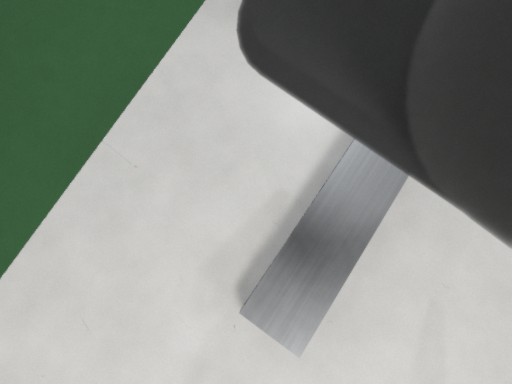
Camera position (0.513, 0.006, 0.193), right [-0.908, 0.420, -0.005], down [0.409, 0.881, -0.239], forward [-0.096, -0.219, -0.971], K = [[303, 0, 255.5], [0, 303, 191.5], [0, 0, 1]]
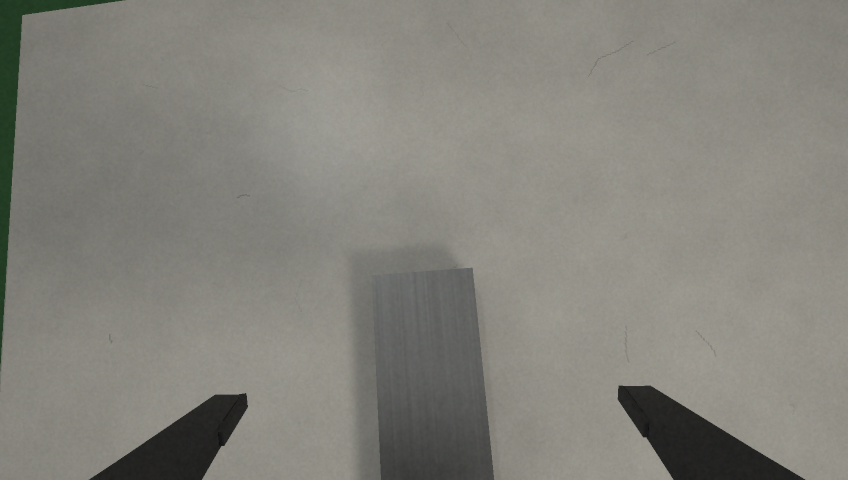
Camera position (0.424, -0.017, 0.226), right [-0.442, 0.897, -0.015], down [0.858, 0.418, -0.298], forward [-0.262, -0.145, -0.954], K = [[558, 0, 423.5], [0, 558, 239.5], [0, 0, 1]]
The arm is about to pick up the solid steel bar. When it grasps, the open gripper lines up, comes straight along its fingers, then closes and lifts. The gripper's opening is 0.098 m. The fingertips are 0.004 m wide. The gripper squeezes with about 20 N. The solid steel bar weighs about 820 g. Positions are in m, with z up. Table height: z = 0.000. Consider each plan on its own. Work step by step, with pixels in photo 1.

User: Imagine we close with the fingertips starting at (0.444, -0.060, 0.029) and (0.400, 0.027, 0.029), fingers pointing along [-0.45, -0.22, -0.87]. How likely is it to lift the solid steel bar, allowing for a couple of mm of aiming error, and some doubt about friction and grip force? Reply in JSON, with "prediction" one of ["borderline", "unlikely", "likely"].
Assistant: Open fingertips: (316, 112) and (462, 213)
Their height above the table: 0.029 m
Way in: clear.
Between the pads: nothing. They close 0.014 m short of it.
Answer: {"prediction": "unlikely"}

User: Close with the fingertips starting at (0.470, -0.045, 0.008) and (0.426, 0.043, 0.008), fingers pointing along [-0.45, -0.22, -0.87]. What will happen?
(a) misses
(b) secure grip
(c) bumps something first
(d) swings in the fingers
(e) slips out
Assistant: Open fingertips: (285, 163) and (416, 260)
Their height above the table: 0.008 m
Way in: clear.
The fingers overlap it by 0.011 m from their tips.
Width at the pads: 0.039 m
Once gripped, the pads press on it head-on.
Weight: about 820 g
Center of mass: (345, 211)
The pads can hold that.
Answer: b

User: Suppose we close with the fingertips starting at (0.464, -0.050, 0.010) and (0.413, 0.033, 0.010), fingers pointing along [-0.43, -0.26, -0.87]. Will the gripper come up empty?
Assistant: Open fingertips: (290, 151) and (429, 235)
Their height above the table: 0.010 m
Way in: clear.
The fingers overlap it by 0.008 m from their tips.
Width at the pads: 0.038 m
Once gripped, the pads press on it head-on.
Weight: about 820 g
Center of mass: (345, 211)
The pads can hold that.
Answer: No

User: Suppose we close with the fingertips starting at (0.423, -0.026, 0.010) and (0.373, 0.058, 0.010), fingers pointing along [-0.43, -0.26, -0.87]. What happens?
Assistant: Open fingertips: (364, 158) and (510, 246)
Their height above the table: 0.010 m
Way in: a finger hits the solid steel bar at (363, 162).
Answer: A finger hits the solid steel bar on the way in.

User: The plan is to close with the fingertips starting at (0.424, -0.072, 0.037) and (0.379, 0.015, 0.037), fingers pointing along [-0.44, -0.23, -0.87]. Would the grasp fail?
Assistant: Open fingertips: (340, 74) and (492, 172)
Their height above the table: 0.037 m
Way in: clear.
Between the pads: nothing. They close 0.023 m short of it.
Answer: Yes.
